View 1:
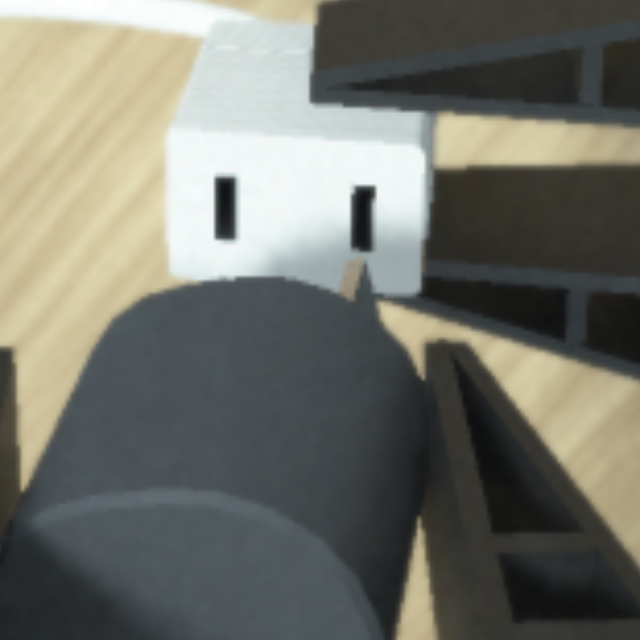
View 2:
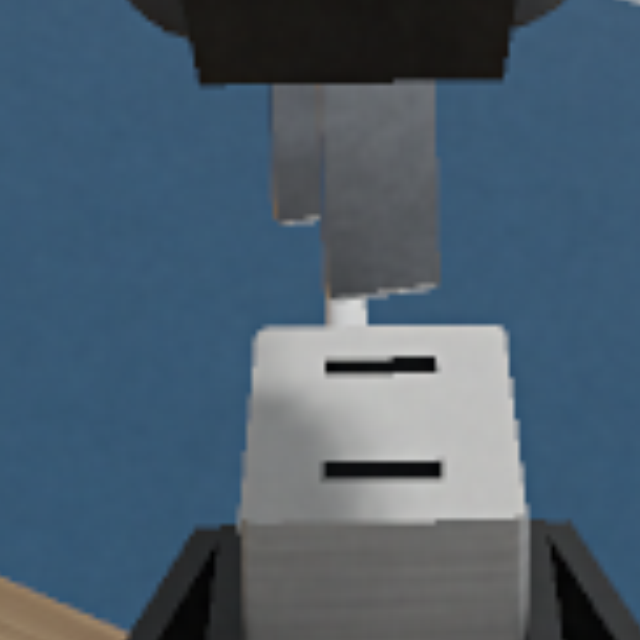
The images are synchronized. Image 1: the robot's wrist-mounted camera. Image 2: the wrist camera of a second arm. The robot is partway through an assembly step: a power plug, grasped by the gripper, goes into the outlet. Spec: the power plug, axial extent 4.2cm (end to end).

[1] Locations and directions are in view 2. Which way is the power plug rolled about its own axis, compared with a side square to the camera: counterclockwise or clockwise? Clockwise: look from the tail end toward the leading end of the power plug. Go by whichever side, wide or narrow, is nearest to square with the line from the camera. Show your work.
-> Across its leading end, its midline runs from [299, 260] to [405, 247]
Square to the camera, that would run from [298, 256] to [407, 251]
So it's rolled about 14° counterclockwise
Final answer: counterclockwise

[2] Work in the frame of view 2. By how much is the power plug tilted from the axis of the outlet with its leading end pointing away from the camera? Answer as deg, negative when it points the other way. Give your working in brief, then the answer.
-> If it were straight, the power plug would be seen about 66° from end-on
It's seen about 69° from end-on
Its tail end leans 69 - 66 = 3° away from the camera, so its leading end points towards the camera
Final answer: -3

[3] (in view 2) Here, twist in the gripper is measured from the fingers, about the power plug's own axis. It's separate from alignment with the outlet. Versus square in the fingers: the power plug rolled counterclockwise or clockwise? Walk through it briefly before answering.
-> Across its leading end, its midline runs from [299, 260] to [405, 247]
Square in the fingers, that would run from [298, 255] to [407, 252]
So it's rolled about 15° counterclockwise
Final answer: counterclockwise

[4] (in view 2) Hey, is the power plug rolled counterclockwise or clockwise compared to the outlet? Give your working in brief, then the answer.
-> Across its leading end, its midline runs from [299, 260] to [405, 247]
Matched to the outlet, that would run from [298, 255] to [407, 252]
So it's rolled about 15° counterclockwise
Final answer: counterclockwise

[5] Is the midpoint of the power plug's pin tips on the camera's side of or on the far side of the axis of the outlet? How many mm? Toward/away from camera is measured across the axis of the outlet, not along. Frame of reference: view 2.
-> camera's side, 1.5 mm

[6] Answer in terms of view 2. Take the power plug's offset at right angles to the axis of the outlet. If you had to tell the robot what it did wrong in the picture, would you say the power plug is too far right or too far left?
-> I'd say it's too far left.

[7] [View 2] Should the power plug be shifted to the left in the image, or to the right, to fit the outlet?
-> It should be shifted to the right.
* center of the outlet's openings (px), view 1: [294, 213]
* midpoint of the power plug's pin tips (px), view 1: [295, 296]
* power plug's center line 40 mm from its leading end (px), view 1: [185, 629]
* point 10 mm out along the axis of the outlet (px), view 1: [279, 273]
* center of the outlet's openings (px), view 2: [381, 416]
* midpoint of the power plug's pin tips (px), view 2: [352, 254]
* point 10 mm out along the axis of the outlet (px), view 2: [379, 258]
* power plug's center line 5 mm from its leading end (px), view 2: [350, 170]
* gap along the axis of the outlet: 11.0 mm
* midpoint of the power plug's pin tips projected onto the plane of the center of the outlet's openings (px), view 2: [355, 429]
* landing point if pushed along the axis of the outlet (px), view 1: [310, 229]

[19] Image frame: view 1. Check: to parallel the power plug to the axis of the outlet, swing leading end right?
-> no

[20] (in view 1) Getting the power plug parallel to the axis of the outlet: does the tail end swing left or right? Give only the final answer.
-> right

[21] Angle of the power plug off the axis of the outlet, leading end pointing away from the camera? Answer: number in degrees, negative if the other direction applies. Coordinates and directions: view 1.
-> -2
